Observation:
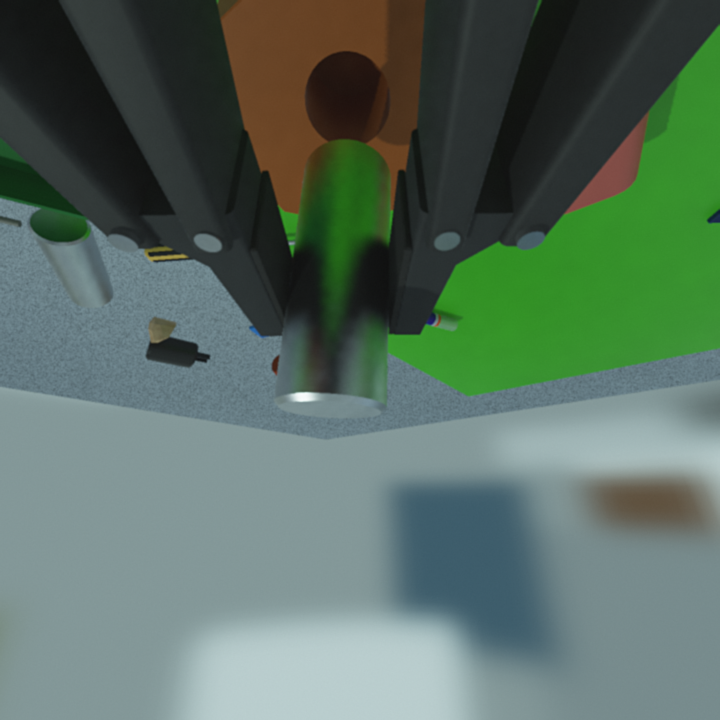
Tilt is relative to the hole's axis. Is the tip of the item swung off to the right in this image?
Yes.
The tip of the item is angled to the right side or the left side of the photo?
It is angled to the right side.
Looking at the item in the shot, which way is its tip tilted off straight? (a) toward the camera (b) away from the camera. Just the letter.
a
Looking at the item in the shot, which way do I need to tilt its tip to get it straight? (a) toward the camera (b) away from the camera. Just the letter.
b
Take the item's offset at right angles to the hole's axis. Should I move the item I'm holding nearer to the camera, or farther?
I should move it nearer.
